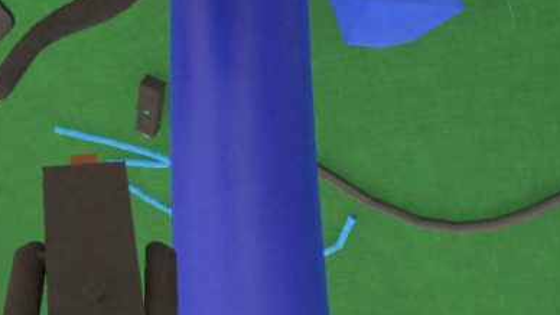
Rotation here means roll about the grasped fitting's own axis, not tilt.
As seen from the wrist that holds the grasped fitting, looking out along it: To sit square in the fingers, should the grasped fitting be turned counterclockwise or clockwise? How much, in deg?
0°
